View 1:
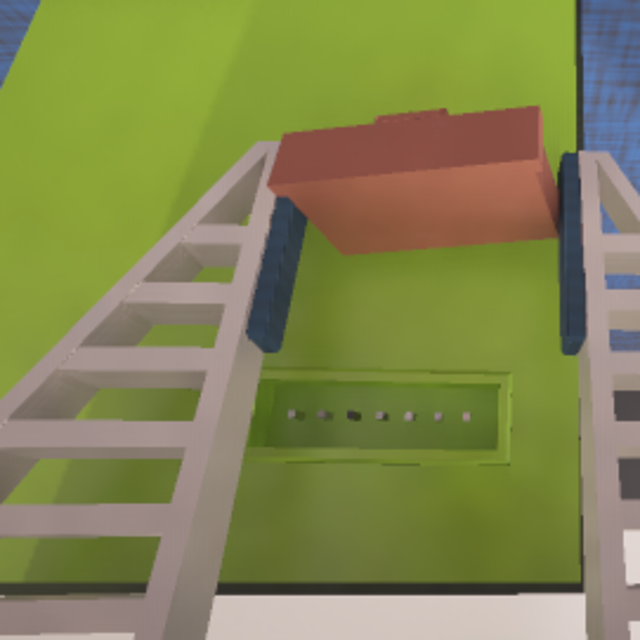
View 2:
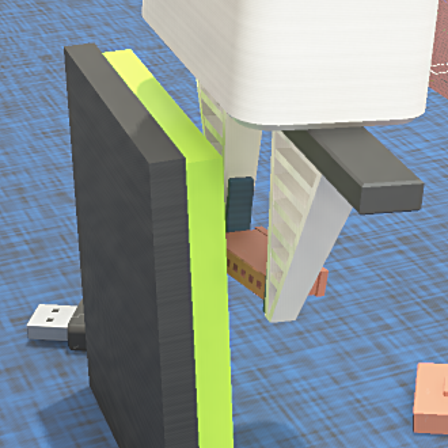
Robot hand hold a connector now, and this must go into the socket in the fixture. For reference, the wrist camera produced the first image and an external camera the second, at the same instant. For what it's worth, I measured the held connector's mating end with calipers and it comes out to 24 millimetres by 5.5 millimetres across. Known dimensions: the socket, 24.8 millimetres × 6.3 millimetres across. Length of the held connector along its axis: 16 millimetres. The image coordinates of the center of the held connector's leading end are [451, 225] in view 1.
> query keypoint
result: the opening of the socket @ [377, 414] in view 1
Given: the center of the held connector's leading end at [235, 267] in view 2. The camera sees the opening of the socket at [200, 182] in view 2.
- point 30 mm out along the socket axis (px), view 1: [314, 388]
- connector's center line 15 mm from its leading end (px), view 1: [404, 148]
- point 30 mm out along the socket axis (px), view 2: [330, 161]
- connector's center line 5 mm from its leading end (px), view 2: [254, 265]
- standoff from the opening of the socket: 5.2 mm
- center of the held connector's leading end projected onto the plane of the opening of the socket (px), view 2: [212, 272]
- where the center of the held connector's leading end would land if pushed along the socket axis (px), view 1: [453, 238]
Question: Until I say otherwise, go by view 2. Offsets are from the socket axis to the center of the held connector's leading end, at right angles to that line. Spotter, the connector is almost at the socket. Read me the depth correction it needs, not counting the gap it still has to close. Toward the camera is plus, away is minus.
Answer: +2.7 mm
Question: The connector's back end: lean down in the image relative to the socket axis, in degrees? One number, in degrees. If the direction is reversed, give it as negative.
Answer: 3
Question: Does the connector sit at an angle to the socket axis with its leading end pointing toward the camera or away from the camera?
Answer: toward
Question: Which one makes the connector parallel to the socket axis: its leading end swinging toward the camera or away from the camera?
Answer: away
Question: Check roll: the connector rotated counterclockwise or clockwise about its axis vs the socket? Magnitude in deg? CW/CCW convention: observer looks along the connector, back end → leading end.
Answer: counterclockwise, 1°
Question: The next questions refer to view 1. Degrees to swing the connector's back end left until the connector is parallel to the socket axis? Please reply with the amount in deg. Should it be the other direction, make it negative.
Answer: -15
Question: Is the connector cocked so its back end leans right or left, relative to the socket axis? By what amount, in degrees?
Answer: left, 15°
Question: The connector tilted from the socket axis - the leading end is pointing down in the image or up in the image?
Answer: down
